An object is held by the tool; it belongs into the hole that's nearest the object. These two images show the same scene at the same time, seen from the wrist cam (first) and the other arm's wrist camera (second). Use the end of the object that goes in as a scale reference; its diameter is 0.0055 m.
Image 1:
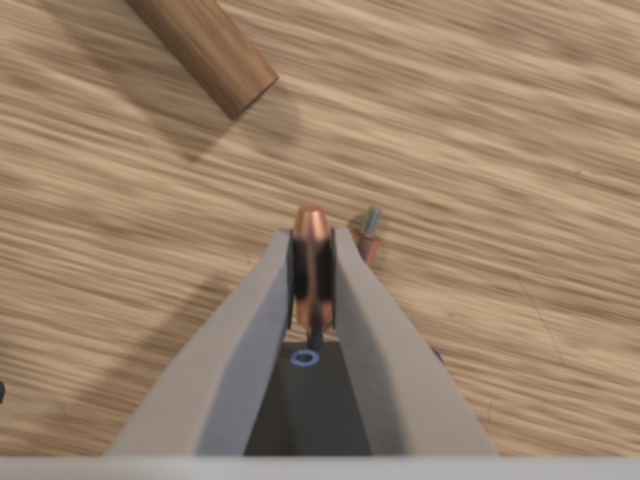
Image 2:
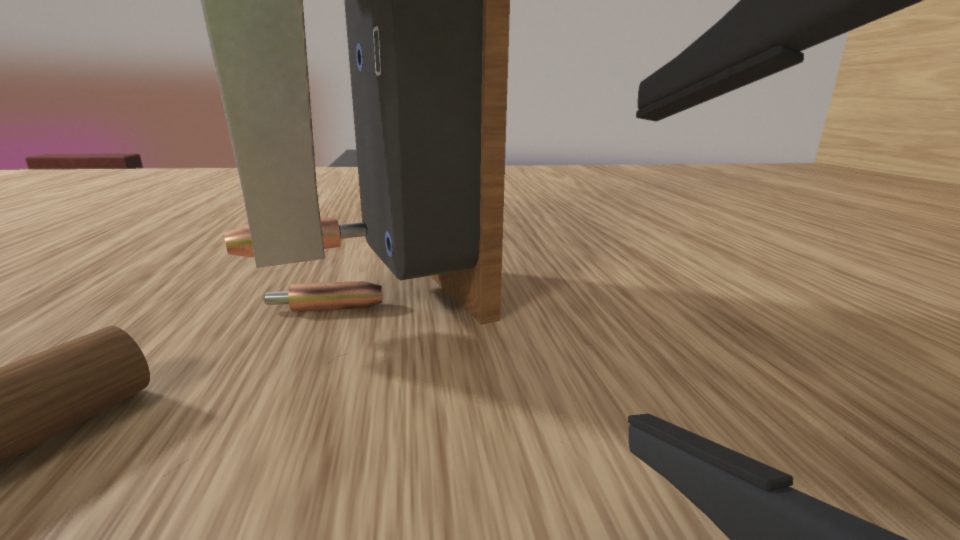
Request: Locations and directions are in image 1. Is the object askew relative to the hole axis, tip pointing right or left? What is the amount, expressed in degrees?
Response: Right, 1 deg
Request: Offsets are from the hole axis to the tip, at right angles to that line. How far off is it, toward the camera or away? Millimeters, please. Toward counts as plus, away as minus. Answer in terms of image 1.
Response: +6.1 mm
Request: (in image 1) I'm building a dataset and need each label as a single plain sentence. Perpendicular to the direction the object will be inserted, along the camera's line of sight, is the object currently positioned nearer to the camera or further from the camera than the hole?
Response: It is positioned nearer to the camera.
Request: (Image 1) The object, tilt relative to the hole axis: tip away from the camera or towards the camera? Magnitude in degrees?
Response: Away, 1 deg
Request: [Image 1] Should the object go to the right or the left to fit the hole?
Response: It should go to the left.
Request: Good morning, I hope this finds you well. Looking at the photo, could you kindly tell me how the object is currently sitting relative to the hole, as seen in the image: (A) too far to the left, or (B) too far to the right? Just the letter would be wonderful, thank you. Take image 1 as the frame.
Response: B
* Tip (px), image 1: (315,348)
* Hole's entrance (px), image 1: (304,357)
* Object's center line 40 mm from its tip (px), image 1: (311,233)
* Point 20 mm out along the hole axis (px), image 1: (303,305)
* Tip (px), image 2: (366,229)
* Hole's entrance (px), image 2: (388,244)
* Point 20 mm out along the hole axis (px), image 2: (336,250)
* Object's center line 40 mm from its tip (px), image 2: (252,240)
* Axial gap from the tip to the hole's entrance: 7.4 mm
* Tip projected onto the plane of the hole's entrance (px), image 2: (385,227)
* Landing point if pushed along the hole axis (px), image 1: (315,367)
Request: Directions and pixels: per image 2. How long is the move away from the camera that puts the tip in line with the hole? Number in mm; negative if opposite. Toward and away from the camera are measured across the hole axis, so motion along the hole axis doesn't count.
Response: -2.1
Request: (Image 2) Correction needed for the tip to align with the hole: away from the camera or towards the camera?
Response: Towards
